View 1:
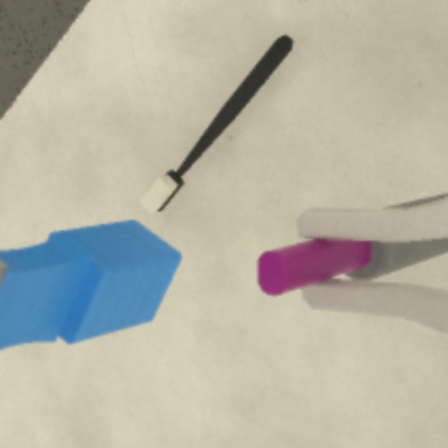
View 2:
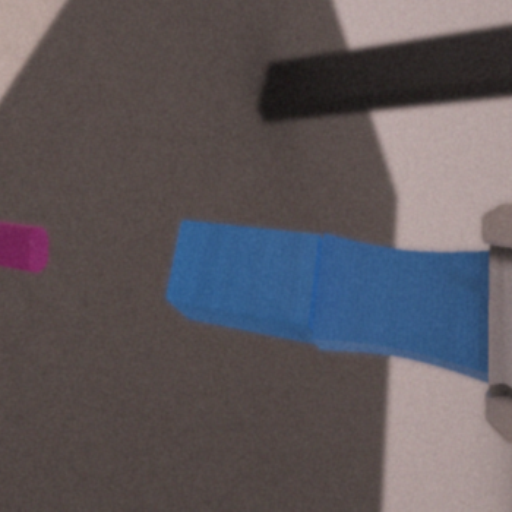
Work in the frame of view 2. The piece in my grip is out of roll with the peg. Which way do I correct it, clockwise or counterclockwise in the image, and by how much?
Counterclockwise, by 28°.
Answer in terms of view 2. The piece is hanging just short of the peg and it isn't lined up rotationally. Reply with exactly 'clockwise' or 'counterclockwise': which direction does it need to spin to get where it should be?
counterclockwise
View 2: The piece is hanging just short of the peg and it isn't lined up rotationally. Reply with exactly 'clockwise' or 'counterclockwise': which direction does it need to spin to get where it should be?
counterclockwise
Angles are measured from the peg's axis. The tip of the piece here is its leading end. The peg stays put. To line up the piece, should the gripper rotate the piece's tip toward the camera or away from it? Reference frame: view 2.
Rotate the tip 2° away from the camera.
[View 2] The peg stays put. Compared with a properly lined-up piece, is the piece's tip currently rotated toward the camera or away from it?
The tip is rotated 2° toward the camera.
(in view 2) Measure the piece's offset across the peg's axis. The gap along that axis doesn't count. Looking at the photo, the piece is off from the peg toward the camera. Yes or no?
No
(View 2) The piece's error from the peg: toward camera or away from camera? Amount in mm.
Away from camera, 11.4 mm.
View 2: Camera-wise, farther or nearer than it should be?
Farther
